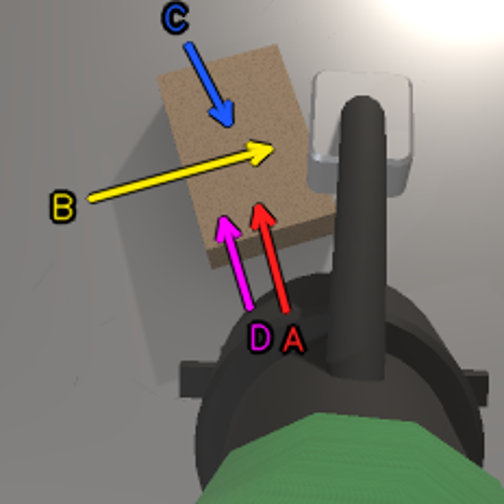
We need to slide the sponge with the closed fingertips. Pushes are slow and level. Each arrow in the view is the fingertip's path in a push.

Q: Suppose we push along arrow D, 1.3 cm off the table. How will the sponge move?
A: It slides, and turns clockwise by about 10° (seen from above).
